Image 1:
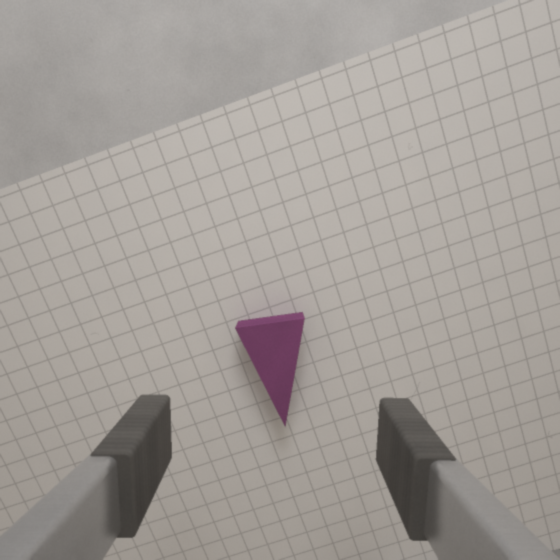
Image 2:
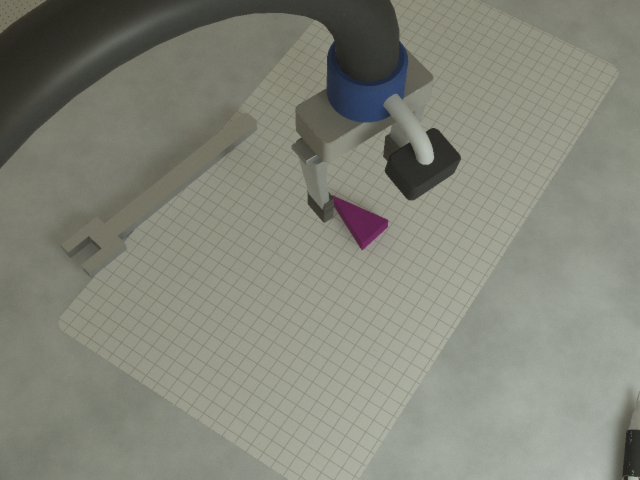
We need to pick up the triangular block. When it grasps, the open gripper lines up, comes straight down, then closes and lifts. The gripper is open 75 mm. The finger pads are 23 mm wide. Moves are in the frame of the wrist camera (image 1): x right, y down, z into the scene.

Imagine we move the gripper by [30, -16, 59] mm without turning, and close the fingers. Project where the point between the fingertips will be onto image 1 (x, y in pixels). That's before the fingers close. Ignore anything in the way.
[332, 350]

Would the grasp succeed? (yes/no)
no

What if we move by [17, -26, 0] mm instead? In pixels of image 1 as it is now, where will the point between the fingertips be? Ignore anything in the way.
[322, 357]

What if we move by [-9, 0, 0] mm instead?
[250, 428]

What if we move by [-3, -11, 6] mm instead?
[268, 393]
